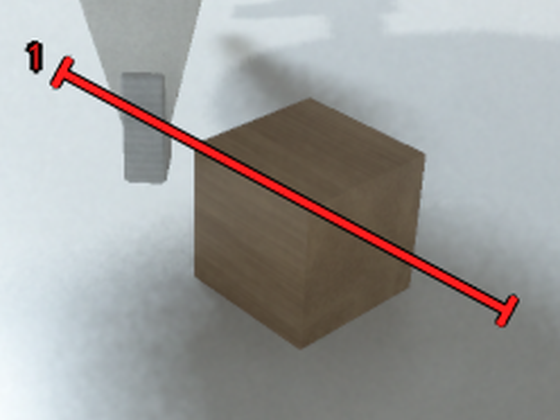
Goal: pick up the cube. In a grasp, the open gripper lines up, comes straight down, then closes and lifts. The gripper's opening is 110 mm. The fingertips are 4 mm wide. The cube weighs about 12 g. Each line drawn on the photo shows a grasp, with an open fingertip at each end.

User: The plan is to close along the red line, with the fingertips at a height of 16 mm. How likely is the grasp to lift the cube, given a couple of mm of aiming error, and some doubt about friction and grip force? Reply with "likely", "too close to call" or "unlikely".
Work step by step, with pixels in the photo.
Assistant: Open fingertips: [61, 72] and [507, 311]
Way in: clear.
The fingers overlap it by 11 mm from their tips.
Width at the pads: 26 mm
Once gripped, the pads press on it head-on.
Weight: about 12 g
Center of mass: [305, 217], 0 mm horizontally from the middle of where it's gripped
The pads can hold that.
Answer: likely
